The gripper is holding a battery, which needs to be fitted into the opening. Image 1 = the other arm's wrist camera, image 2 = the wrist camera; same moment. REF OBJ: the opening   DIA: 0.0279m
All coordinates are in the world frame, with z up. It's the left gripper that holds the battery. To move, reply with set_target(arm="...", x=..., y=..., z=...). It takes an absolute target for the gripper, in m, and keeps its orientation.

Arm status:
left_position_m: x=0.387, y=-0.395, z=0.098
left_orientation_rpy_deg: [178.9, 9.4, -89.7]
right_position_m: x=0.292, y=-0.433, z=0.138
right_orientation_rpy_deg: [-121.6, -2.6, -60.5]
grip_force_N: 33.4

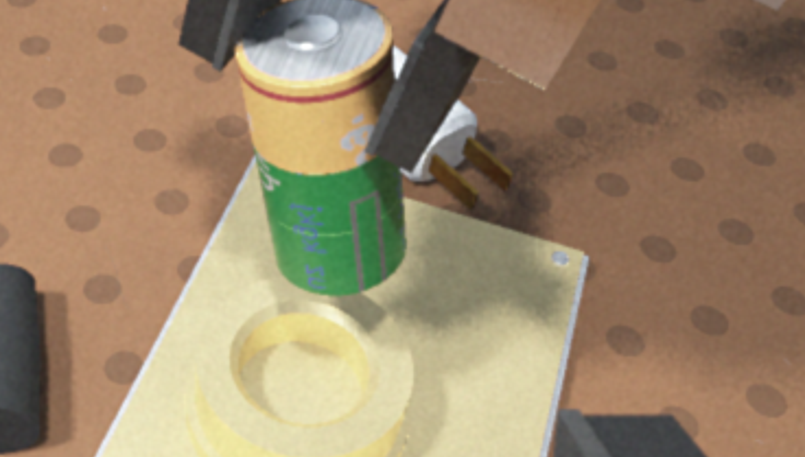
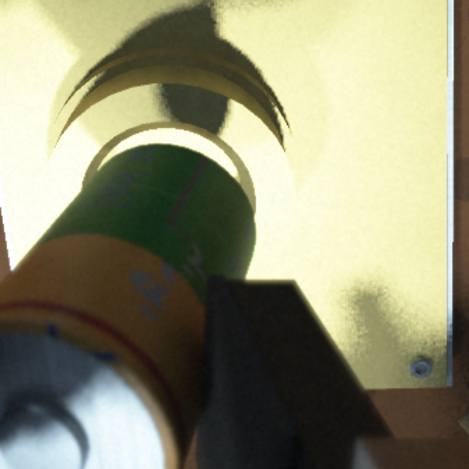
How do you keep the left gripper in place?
set_target(arm="left", x=0.387, y=-0.395, z=0.098)
